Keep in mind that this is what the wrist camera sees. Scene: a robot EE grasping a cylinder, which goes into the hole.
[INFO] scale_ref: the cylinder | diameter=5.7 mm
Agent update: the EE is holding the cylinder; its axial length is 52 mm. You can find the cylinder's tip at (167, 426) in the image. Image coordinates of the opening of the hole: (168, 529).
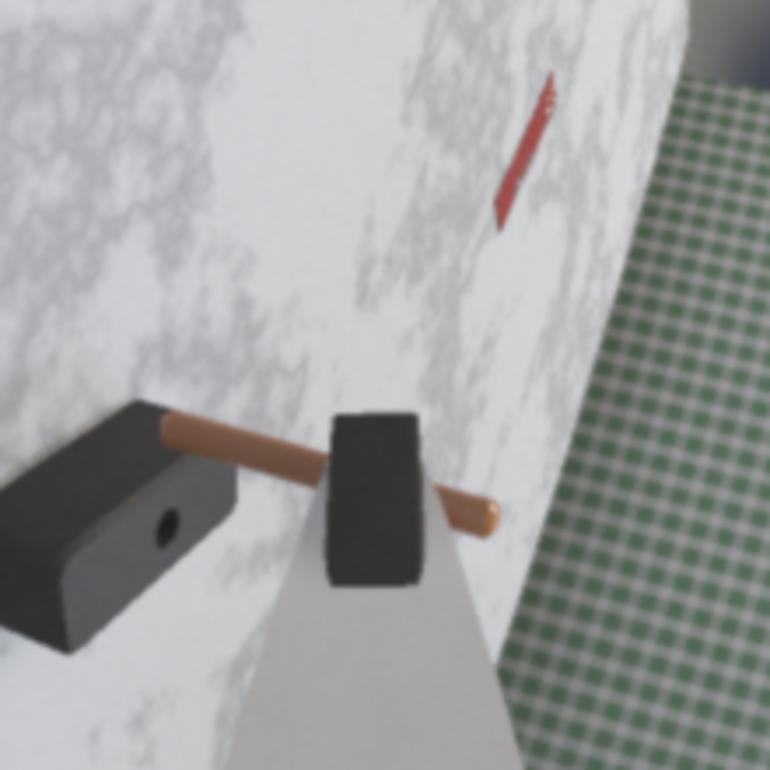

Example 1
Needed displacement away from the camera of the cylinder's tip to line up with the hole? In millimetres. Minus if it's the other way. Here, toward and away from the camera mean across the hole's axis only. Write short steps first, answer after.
Tip at (167, 426), hole at (168, 529)
Gap along the axis ≈ 5.1 mm
Pushed straight in, it lands at (140, 418)
Its miss has a component of 59.3 px closer to the camera
Scale that way ≈ 3.12 px/mm
Offset = 59.3 / 3.12 = 19.0 mm
So: +19.0
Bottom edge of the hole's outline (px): (161, 549)
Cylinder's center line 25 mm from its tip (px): (313, 468)
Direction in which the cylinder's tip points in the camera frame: [-0.91, -0.26, 0.33]
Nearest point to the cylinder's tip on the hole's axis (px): (193, 537)
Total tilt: 0°
